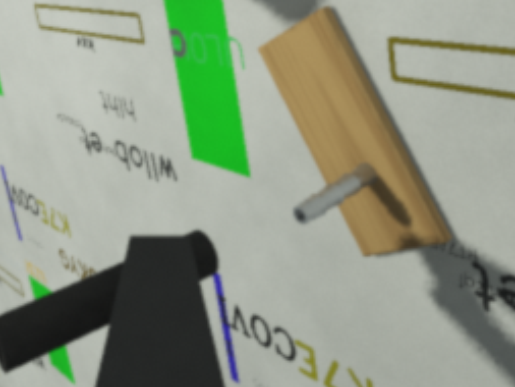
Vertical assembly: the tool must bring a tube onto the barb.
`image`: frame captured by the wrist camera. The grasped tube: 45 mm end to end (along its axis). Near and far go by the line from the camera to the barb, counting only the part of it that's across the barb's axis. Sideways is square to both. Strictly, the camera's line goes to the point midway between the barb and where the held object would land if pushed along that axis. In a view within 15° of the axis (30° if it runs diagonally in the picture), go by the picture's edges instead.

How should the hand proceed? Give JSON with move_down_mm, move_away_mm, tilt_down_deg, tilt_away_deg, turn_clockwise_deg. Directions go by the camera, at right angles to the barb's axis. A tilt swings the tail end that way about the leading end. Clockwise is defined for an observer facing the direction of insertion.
{"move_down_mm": 3.8, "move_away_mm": -3.9, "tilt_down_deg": 6, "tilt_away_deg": -5, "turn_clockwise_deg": 0}

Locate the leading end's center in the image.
(206, 251)

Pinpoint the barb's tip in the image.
(300, 215)

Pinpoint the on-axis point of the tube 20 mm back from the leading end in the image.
(119, 290)

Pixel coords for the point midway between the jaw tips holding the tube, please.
(159, 266)

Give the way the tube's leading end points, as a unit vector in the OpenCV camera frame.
[0.85, -0.25, 0.46]

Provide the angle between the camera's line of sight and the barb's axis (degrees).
52 deg

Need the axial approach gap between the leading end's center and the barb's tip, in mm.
22 mm

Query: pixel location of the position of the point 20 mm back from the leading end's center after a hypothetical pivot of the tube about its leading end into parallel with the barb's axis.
(127, 299)

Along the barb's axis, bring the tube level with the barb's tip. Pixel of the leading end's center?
(281, 206)
